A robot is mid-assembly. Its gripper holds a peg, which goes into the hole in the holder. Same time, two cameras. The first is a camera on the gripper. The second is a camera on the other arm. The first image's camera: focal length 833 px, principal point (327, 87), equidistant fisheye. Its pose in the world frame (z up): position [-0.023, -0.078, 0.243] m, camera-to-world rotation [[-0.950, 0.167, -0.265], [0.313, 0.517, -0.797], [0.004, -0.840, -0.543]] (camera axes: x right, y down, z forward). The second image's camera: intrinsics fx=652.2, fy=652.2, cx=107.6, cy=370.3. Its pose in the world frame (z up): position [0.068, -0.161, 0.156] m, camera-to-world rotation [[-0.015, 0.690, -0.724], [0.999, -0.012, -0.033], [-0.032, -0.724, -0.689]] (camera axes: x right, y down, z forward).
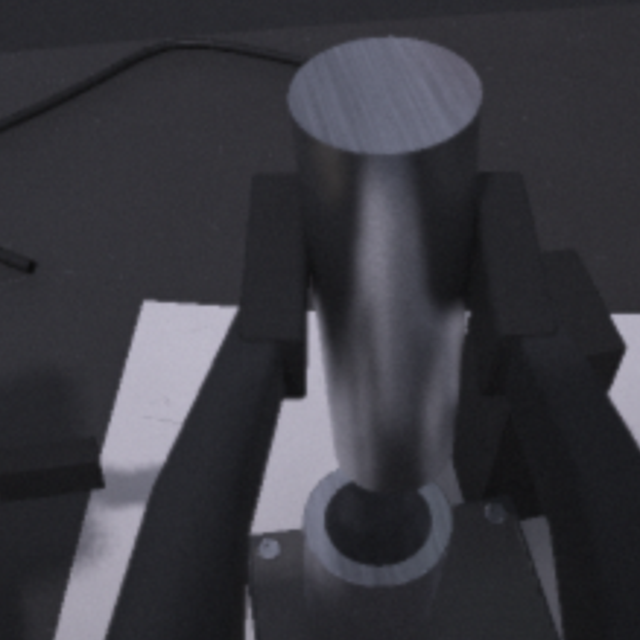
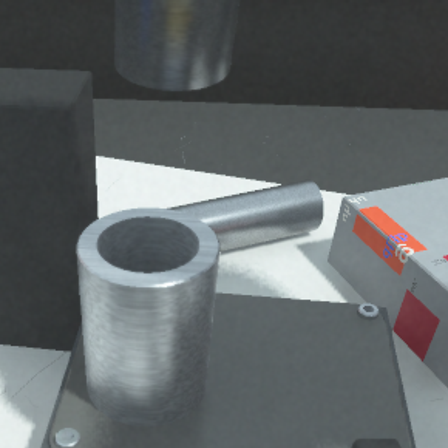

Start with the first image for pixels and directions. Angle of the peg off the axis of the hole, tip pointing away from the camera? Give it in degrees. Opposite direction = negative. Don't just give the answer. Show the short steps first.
Tip at (393, 441)
50 mm back along its center line: (390, 264)
If it were straight, that would be at (415, 246)
The difference has a component of 18.9 px closer to the camera
At about 5.05 px/mm, that's 18.9 / 5.05 = 3.7 mm
Its tail end leans asin(3.7 / 50) = 4° that way, so its tip points farther from the camera
Answer: 4
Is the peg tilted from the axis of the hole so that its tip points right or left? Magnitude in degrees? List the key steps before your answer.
Tip at (393, 441)
50 mm back along its center line: (390, 264)
If it were straight, that would be at (415, 246)
The difference has a component of 23.1 px left
At about 7.3 px/mm, that's 23.1 / 7.3 = 3.2 mm
Its tail end leans asin(3.2 / 50) = 4° that way, so its tip points right
Answer: Right, 4 deg
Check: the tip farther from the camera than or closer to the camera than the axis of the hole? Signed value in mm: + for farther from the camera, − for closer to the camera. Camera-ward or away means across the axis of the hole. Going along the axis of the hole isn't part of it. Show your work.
The first image: tip at (393, 441), hole at (378, 519)
The second image: tip at (172, 63), hole at (147, 243)
Let g be the gap along the axis, d the offset away from the first image's camera, and s the offset to the right in the first image
s ≈ 1.2 mm
In the first image it looks 14.7 mm out along the axis: 0.46 g + 0.89 d - 0.01 s = 14.7
In the second image it looks 33.2 mm out along the axis: 0.84 g + 0.22 d + 0.49 s = 33.2
Solving: g = 39.9 mm, d = -4.1 mm
Answer: -4.1
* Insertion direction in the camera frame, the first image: [0.00, 0.84, 0.54]
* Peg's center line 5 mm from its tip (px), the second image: (174, 36)
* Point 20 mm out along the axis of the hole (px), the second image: (148, 161)
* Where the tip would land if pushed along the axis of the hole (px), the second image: (165, 244)
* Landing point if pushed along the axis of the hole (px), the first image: (381, 535)
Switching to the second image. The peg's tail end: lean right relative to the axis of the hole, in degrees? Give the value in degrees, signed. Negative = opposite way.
2
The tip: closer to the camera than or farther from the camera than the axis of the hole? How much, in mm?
Closer, 0.5 mm
